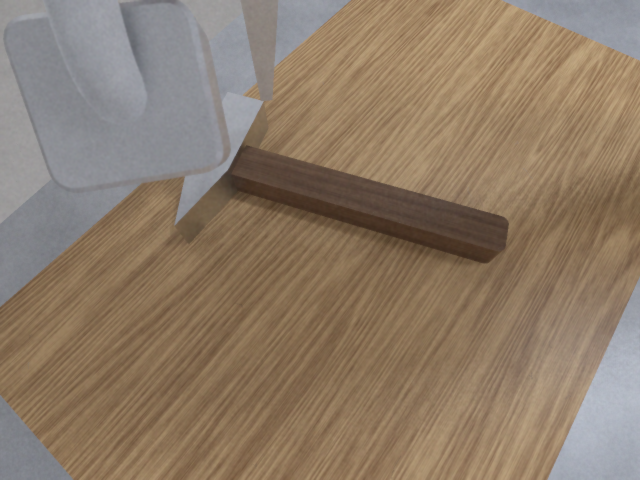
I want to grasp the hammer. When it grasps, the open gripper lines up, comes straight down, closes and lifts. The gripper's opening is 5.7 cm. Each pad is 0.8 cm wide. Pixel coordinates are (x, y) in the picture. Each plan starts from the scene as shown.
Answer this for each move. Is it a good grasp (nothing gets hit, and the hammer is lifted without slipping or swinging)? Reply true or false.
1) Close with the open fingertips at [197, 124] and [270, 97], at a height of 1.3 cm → false
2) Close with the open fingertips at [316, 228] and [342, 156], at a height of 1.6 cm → false
